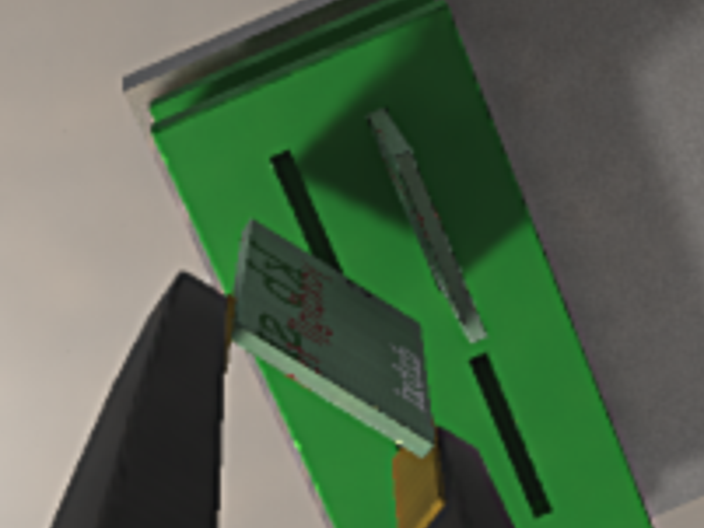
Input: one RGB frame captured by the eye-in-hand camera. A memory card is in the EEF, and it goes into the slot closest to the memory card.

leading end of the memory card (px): (332, 277)
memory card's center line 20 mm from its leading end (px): (331, 344)
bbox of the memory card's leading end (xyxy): [242, 217, 420, 336]
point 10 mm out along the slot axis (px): (327, 267)
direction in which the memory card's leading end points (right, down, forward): [0.01, -0.33, 0.94]
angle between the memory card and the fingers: 1°
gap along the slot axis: 7 mm
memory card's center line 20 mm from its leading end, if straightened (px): (354, 336)
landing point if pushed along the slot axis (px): (325, 259)

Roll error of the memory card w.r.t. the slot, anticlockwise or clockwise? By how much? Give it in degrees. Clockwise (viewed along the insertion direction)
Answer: 34° anticlockwise

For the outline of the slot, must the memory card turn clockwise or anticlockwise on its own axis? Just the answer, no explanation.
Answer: clockwise

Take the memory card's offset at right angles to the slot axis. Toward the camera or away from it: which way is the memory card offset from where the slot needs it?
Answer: Away

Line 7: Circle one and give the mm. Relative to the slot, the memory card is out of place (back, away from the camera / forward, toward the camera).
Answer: Back, away from the camera, 2 mm

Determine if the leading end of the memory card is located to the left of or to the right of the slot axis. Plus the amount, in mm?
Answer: 0 mm

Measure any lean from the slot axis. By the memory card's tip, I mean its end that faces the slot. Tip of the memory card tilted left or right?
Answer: Right

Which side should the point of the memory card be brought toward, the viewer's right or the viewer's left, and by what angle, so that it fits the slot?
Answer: The viewer's left, 7°

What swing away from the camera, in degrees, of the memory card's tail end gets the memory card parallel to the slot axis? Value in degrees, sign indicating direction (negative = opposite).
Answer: 0
